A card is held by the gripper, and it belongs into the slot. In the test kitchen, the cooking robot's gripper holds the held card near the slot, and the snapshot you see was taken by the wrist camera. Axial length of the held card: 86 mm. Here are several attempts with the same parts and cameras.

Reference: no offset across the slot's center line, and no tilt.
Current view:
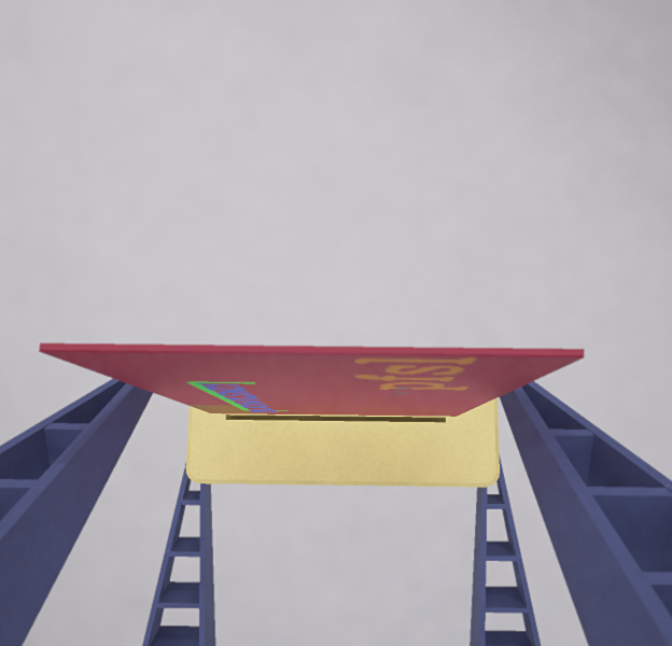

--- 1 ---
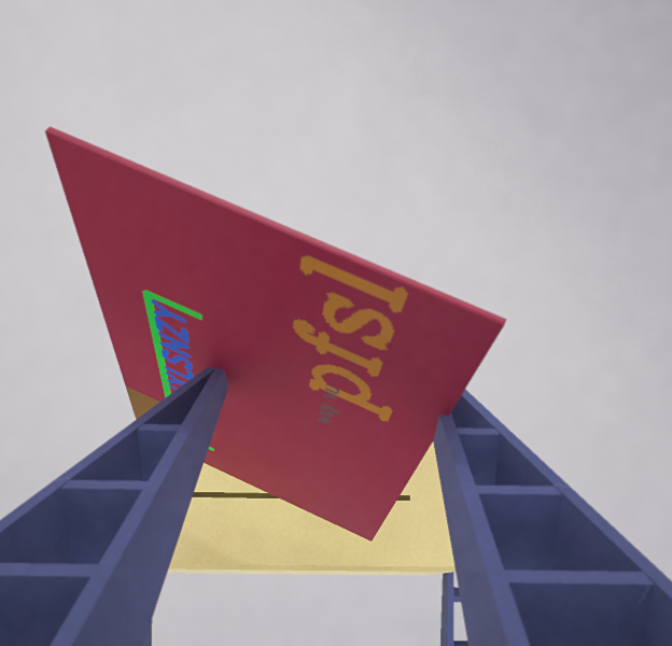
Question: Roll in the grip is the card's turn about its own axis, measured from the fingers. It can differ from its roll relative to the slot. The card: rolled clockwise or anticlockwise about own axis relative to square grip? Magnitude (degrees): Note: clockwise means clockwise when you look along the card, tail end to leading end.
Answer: 22° clockwise

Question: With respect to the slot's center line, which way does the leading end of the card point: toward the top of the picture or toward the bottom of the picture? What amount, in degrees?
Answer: 10° down

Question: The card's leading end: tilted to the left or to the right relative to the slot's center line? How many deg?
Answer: 4° left

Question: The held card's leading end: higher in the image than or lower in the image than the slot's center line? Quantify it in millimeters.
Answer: 0.4 mm higher
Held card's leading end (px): (254, 484)
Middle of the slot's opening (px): (292, 496)
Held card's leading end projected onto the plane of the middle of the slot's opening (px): (258, 493)

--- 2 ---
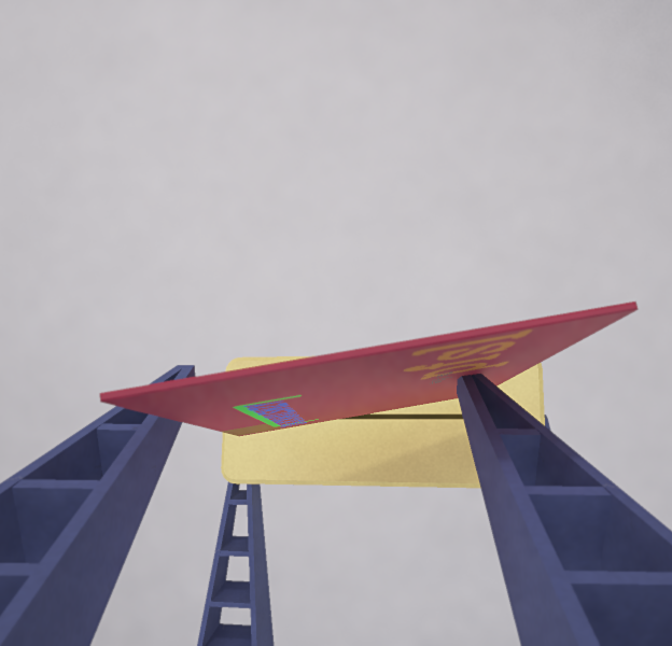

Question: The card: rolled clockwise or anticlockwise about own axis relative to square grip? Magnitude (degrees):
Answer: 10° anticlockwise

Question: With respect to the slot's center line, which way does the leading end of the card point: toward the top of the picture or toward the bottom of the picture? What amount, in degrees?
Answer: 0°

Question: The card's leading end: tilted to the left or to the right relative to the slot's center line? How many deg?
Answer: 10° left

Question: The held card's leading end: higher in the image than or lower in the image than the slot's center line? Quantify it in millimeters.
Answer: 0.0 mm
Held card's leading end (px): (360, 413)
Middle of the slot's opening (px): (368, 416)
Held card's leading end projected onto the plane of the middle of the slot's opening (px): (368, 416)

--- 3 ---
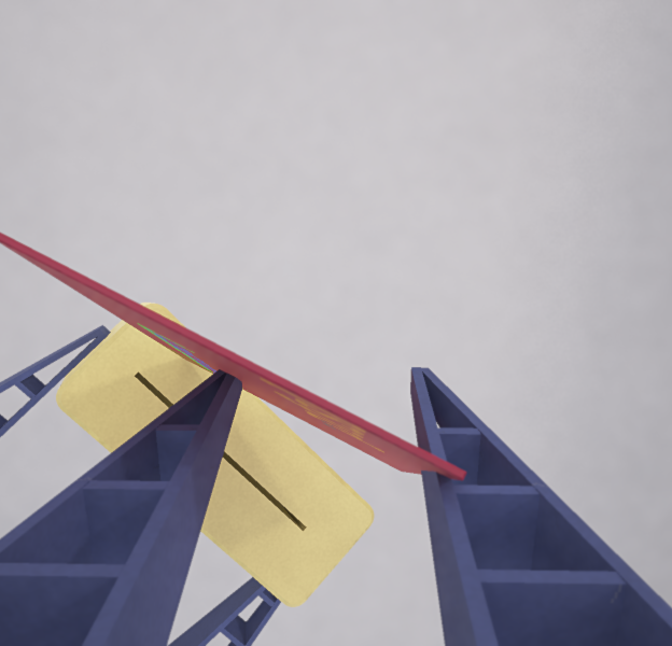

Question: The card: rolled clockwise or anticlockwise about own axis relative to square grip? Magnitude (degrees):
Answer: 26° clockwise

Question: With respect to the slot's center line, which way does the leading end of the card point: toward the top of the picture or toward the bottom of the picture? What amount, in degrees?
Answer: 14° down

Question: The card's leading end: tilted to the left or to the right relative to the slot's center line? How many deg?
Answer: 19° right

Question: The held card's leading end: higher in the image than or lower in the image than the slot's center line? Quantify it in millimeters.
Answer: 10.8 mm higher
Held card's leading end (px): (291, 412)
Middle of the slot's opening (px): (224, 455)
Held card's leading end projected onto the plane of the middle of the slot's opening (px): (280, 405)

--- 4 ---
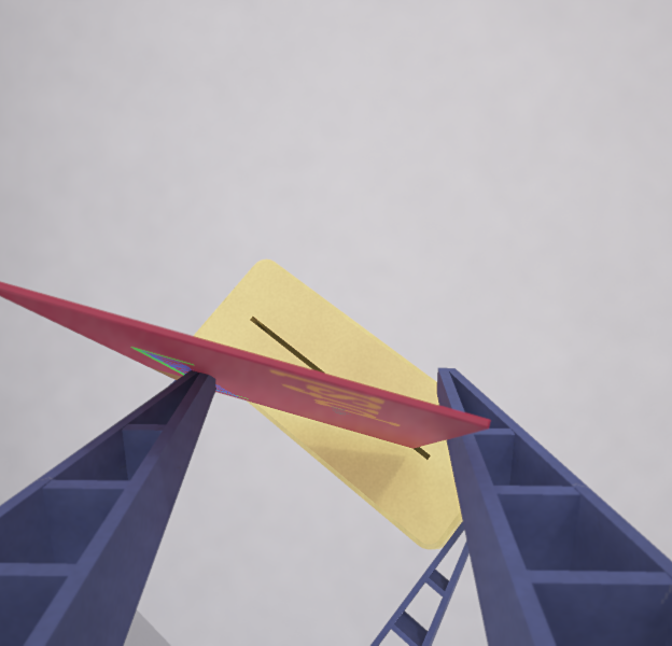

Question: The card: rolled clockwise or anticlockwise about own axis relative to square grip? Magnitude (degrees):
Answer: 15° clockwise

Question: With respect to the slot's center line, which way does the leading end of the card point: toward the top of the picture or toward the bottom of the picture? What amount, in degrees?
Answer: 6° up

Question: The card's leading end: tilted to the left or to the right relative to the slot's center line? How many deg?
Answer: 9° left

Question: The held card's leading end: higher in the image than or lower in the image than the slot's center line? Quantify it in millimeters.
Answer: 7.8 mm lower
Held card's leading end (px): (294, 412)
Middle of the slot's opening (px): (335, 384)
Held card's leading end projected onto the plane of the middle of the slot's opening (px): (301, 418)

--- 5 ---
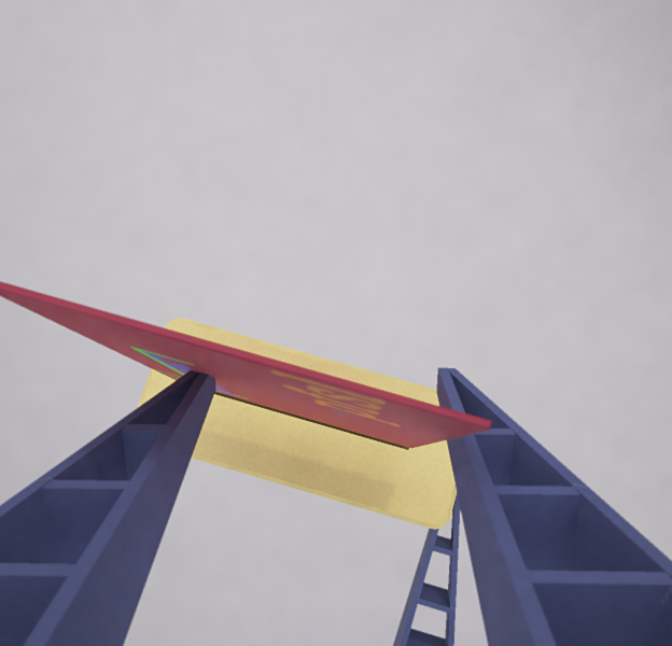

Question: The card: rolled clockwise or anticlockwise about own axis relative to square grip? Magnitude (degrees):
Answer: 15° clockwise

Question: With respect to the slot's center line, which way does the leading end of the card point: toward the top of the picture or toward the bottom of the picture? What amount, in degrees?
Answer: 0°

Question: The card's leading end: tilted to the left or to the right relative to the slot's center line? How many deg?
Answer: 0°

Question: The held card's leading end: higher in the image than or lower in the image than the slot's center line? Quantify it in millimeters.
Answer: 0.0 mm
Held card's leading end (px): (293, 412)
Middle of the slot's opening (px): (296, 415)
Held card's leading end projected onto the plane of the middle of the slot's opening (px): (296, 414)

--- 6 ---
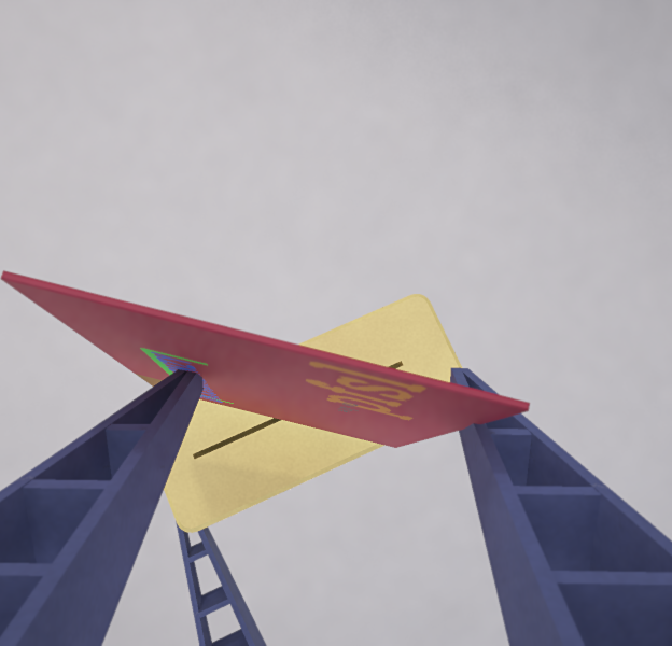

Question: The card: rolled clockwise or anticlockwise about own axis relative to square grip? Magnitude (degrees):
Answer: 13° clockwise

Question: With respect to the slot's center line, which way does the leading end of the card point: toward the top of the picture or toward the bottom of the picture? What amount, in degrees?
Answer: 1° down

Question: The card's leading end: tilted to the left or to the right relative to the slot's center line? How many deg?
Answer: 4° left

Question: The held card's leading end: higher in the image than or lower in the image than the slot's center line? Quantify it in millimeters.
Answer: 2.7 mm lower
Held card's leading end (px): (277, 416)
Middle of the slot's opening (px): (299, 409)
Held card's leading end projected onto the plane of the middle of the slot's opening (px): (282, 420)

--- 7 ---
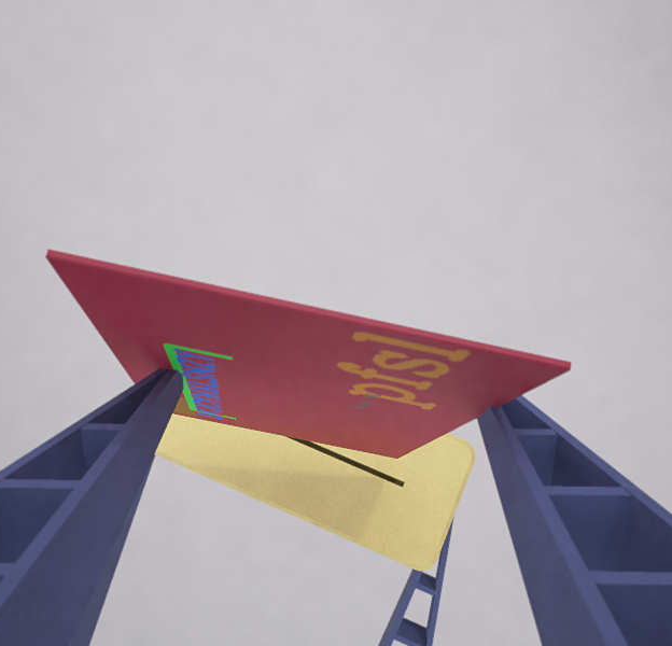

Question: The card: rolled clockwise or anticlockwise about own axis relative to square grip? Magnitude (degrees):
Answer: 9° clockwise

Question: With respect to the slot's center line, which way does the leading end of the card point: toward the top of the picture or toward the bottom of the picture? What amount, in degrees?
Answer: 6° down

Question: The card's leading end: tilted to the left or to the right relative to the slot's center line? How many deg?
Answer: 9° left

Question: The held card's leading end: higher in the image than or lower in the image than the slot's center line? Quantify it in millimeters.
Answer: 0.6 mm higher
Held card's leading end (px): (277, 432)
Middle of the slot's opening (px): (294, 437)
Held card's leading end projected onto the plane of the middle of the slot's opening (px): (281, 434)
